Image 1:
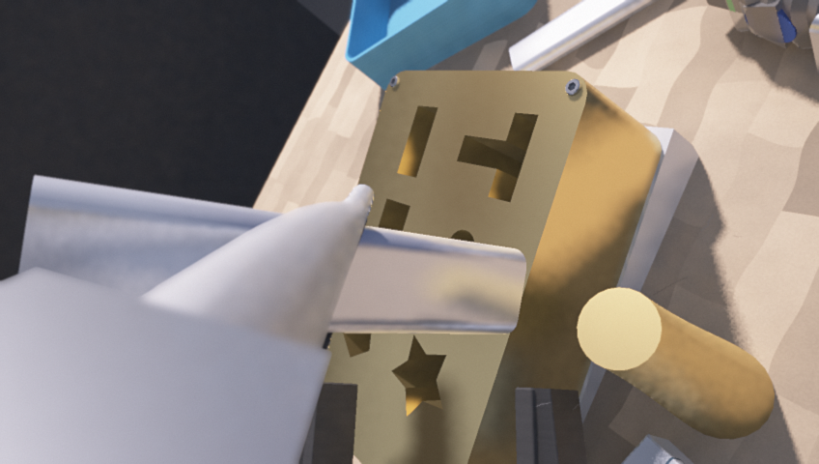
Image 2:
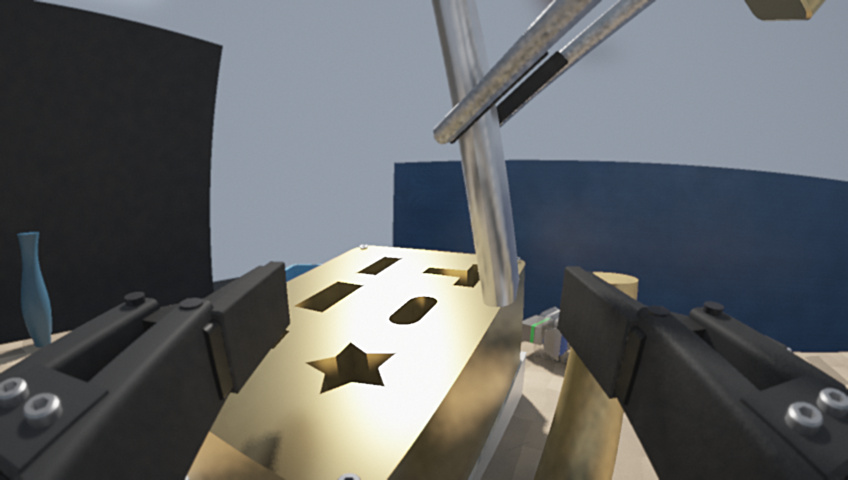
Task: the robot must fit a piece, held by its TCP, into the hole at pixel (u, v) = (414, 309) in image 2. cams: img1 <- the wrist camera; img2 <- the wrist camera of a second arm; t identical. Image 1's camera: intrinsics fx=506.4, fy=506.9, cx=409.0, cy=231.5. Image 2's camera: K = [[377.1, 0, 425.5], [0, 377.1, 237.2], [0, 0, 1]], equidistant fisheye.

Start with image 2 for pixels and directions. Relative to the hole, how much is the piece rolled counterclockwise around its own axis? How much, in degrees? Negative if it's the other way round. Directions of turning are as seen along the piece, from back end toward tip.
+7
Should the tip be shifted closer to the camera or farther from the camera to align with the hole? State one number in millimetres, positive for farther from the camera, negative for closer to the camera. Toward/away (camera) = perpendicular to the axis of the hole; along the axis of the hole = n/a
+11
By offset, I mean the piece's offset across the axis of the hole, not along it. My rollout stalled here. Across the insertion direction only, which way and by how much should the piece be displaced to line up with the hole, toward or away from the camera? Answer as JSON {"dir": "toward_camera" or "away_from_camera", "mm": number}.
{"dir": "away_from_camera", "mm": 11}
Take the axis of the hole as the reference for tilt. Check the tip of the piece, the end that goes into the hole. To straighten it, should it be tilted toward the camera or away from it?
Toward the camera
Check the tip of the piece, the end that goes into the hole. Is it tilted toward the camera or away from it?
Away from it
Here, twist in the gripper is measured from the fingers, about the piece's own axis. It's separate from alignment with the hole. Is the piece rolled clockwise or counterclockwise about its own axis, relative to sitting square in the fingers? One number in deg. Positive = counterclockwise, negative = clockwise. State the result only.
+15
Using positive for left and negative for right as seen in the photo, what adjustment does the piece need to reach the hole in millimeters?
+32 mm
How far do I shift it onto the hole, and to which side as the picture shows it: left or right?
32 mm to the left
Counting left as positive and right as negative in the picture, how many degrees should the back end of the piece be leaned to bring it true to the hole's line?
-7°
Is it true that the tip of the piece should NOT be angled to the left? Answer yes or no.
no
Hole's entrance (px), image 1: [454, 266]
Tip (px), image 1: [508, 291]
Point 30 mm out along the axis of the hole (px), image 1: [390, 252]
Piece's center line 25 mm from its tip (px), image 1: [441, 285]
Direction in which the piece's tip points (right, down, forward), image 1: [0.80, 0.12, 0.58]
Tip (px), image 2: [501, 289]
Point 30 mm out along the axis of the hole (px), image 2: [408, 232]
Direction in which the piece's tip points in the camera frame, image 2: [0.18, 0.94, 0.29]
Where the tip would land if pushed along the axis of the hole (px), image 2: [501, 320]
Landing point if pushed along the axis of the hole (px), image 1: [531, 295]
